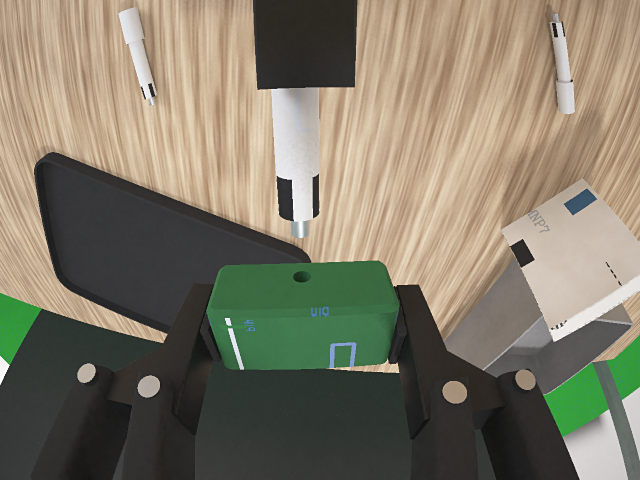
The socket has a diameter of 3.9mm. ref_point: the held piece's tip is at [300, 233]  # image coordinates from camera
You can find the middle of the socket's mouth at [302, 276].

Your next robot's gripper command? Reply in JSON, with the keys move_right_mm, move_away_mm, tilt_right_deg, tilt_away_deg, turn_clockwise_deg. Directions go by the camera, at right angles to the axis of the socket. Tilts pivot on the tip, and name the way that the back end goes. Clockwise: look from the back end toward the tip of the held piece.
{"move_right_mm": 0.0, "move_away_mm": 0.0, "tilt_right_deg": 0, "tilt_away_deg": 0, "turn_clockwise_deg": 0}
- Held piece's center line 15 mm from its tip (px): [297, 158]
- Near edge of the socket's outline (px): [302, 282]
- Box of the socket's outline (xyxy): [292, 271, 311, 282]
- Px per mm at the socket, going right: 4.8
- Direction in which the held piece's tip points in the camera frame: [0.00, 0.85, 0.53]
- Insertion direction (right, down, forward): [0.00, 0.85, 0.53]
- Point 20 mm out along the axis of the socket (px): [298, 187]
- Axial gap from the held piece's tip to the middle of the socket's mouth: 10.5 mm
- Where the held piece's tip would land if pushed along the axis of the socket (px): [302, 276]
